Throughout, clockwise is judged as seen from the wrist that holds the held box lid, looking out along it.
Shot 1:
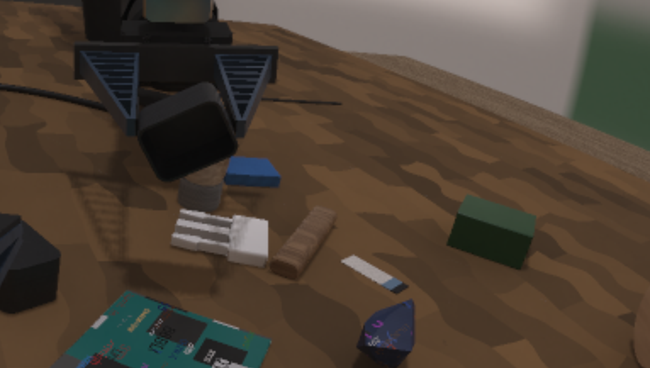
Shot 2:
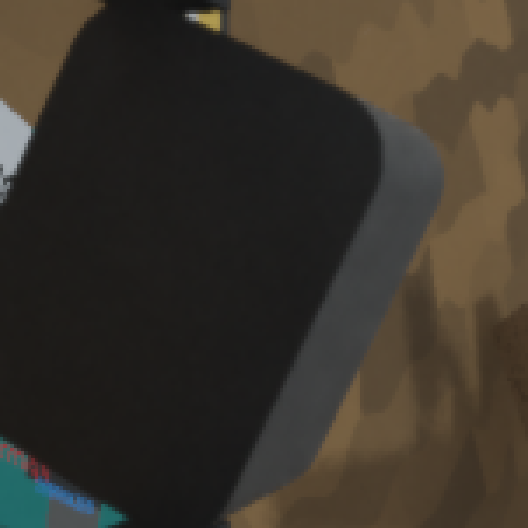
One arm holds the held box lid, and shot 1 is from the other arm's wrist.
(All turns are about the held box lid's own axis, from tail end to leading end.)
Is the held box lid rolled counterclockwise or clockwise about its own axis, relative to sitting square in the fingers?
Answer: clockwise
